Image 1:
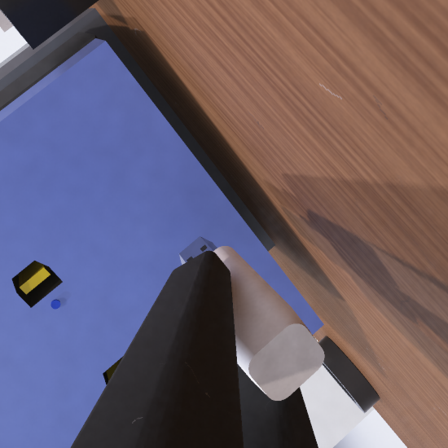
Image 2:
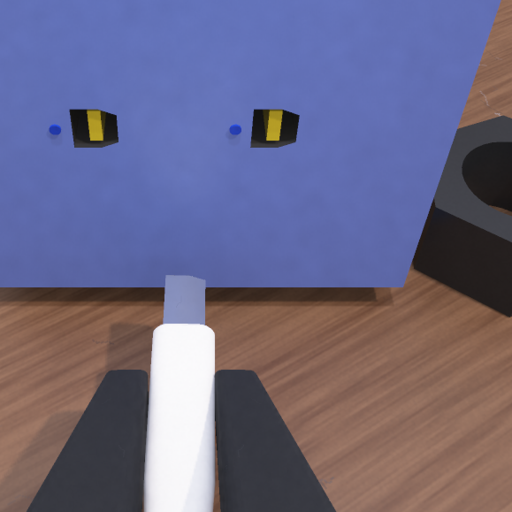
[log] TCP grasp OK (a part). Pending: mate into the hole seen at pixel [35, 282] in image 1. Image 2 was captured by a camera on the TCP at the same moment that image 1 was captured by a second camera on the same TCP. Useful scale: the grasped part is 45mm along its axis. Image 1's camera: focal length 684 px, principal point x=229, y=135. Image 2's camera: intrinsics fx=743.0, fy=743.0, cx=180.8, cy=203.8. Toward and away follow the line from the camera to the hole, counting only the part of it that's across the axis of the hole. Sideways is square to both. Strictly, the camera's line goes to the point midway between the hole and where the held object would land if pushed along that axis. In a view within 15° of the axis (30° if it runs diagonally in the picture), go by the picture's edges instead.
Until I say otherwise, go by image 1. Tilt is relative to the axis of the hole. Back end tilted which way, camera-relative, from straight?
Away from the camera.
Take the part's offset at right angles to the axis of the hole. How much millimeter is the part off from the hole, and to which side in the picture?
32.6 mm to the right
